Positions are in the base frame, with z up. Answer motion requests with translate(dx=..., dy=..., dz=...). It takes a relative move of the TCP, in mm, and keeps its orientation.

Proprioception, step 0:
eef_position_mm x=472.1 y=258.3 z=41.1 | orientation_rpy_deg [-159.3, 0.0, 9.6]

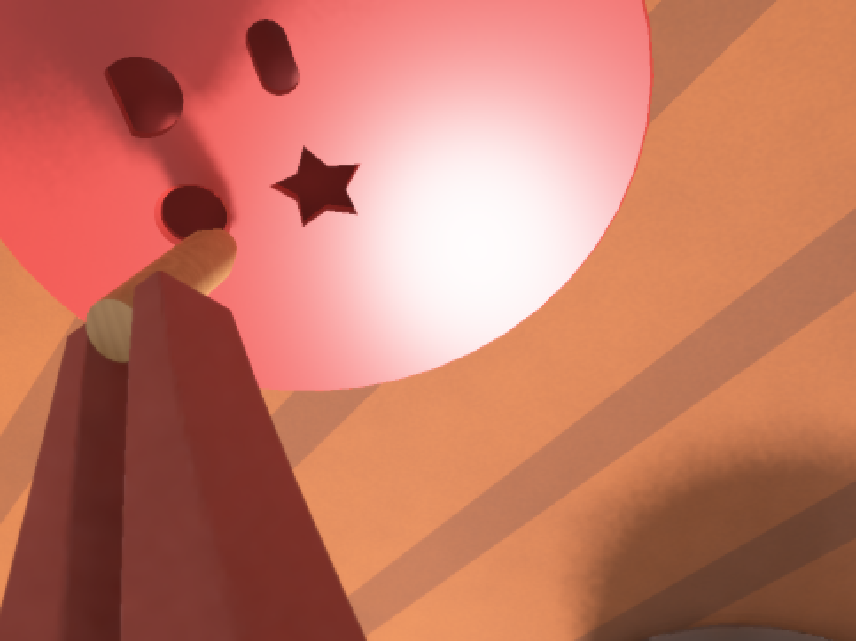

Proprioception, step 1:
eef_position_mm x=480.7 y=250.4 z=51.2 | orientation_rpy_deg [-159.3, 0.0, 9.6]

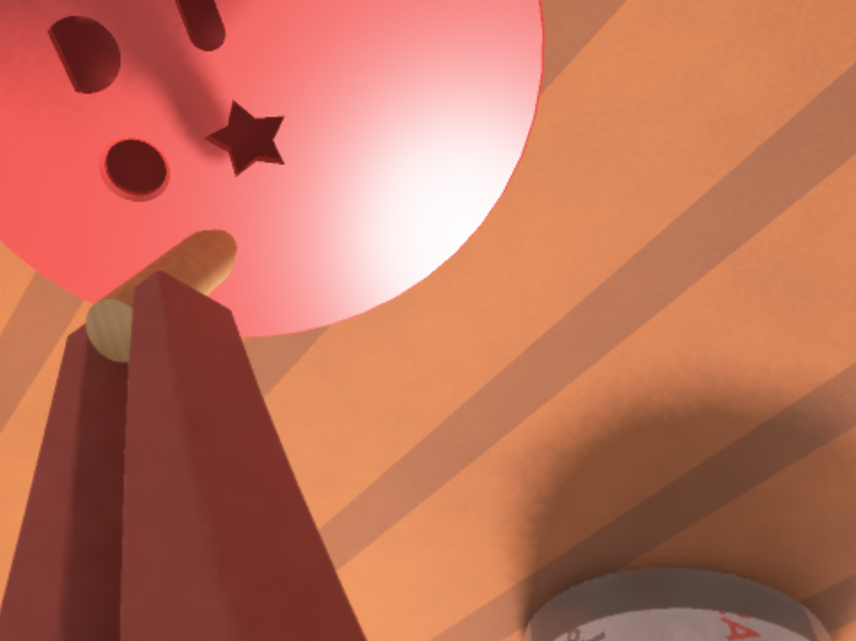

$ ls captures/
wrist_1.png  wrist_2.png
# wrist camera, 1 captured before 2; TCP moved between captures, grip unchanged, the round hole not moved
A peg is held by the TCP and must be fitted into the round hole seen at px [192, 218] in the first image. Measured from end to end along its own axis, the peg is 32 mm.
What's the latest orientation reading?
[-159.3, 0.0, 9.6]
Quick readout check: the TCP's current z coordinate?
51.2 mm
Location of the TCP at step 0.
x=472.1 y=258.3 z=41.1
